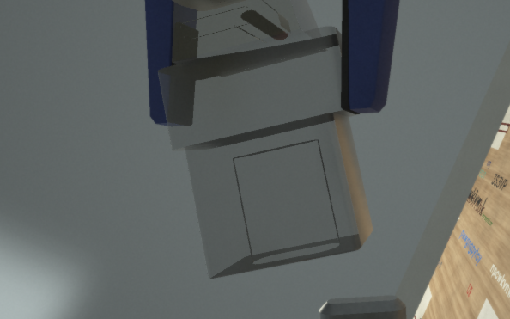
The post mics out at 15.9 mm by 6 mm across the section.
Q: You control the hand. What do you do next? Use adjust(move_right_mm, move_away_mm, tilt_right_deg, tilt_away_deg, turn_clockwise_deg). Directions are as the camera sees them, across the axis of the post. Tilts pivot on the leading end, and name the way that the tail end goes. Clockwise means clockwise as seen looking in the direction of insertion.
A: adjust(11.7, -1.4, 10, -2, -11)

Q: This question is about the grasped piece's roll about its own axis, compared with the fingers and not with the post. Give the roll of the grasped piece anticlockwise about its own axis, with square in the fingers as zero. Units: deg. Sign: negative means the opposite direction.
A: 14

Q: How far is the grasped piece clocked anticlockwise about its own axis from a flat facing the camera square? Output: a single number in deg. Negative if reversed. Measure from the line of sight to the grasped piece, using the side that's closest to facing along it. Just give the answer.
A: -19
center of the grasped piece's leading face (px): [296, 253]
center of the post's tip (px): [362, 299]
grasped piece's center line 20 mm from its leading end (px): [275, 147]
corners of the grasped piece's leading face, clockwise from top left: [205, 280], [245, 256], [374, 230], [360, 250]
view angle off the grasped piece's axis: 81°
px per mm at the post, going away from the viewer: 1.7
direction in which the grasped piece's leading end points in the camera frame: [0.21, 0.97, -0.09]
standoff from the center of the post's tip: 8.7 mm
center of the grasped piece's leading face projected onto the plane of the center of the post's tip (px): [298, 301]
